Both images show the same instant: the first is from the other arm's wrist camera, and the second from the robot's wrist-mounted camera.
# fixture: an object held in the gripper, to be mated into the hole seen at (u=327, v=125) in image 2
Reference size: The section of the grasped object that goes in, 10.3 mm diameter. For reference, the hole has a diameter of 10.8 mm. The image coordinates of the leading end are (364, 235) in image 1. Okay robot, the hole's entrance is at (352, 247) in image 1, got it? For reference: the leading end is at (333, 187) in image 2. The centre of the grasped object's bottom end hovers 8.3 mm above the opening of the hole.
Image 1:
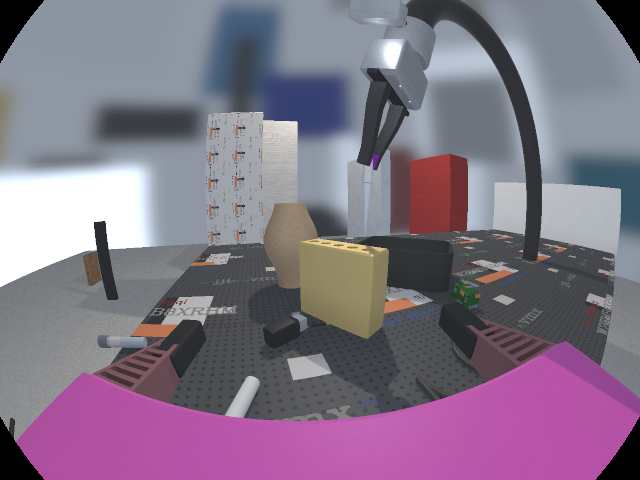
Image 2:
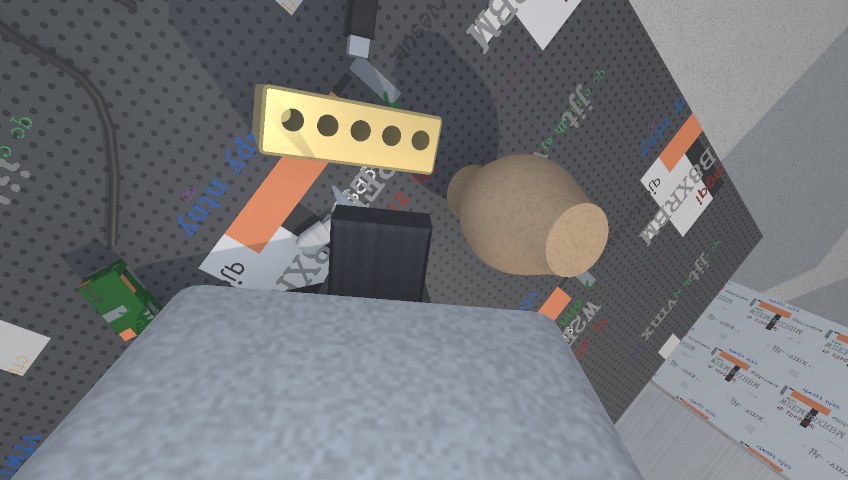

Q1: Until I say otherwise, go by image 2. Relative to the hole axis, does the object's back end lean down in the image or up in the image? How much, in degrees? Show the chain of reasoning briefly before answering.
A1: Leading end at (333, 187)
20 mm back along its center line: (342, 201)
If it were straight, that would be at (342, 196)
The difference has a component of 4.6 px down in the image
At about 2.09 px/mm, that's 4.6 / 2.09 = 2.2 mm
Its back end leans asin(2.2 / 20) = 6° that way, so its leading end points up in the image
So: 6° down

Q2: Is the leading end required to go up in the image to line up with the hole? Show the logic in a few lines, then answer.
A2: Leading end at (333, 187), hole at (327, 125)
Gap along the axis ≈ 8.3 mm
Pushed straight in, it lands at (330, 183)
Its miss has a component of 58.3 px down in the image
Scale that way ≈ 1.97 px/mm
Offset = 58.3 / 1.97 = 29.6 mm
So: Yes
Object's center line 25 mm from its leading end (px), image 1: (366, 211)
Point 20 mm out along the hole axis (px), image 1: (352, 226)
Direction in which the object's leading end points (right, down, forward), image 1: [-0.06, 1.00, 0.08]
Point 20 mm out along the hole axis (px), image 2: (336, 129)
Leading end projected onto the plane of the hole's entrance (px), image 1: (364, 242)

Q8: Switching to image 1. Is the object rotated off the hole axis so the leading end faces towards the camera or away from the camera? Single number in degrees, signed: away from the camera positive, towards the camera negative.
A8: -6

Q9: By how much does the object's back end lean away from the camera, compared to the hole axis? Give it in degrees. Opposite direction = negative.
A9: 6
